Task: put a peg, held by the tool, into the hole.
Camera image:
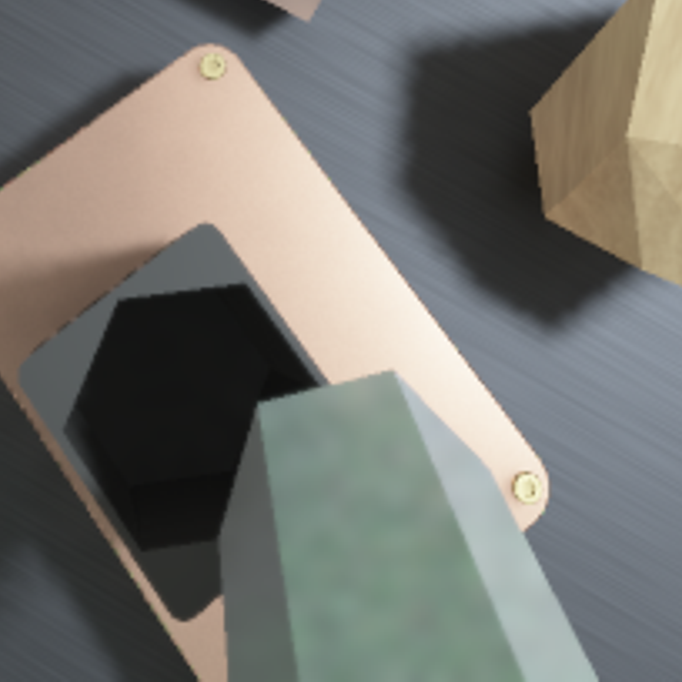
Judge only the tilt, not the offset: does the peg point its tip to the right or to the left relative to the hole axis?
Right
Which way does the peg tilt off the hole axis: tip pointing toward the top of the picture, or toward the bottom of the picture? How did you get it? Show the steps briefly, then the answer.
Tip at (354, 502)
30 mm back along its center line: (398, 663)
If it were straight, that would be at (414, 552)
The difference has a component of 116.1 px toward the bottom of the picture
At about 11.24 px/mm, that's 116.1 / 11.24 = 10.3 mm
Its tail end leans asin(10.3 / 30) = 20° that way, so its tip points toward the top of the picture
So: Up
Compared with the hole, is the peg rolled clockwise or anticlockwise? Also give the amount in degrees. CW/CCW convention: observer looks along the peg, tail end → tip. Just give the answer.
8° anticlockwise
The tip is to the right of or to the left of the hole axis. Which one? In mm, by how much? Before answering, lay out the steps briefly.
Tip at (354, 502), hole at (195, 412)
Gap along the axis ≈ 7.7 mm
Pushed straight in, it lands at (342, 492)
Its miss has a component of 145.3 px to the right
Scale that way ≈ 7.41 px/mm
Offset = 145.3 / 7.41 = 19.6 mm
So: 19.6 mm right
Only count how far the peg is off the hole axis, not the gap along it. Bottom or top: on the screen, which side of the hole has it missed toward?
bottom
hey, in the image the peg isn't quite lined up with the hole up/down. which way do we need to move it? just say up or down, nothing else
up
